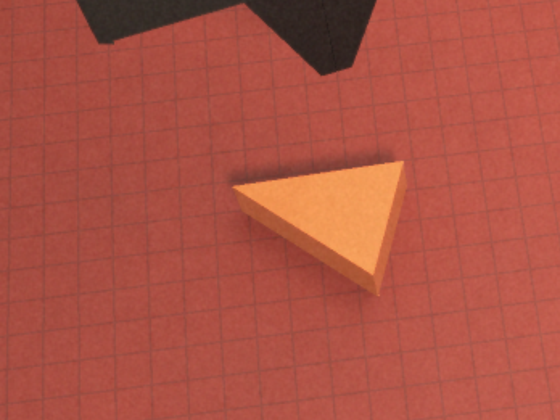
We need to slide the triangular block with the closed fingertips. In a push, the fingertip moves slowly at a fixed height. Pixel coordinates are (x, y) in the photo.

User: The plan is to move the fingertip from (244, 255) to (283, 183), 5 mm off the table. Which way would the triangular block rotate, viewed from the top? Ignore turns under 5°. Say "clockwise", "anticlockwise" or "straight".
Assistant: clockwise
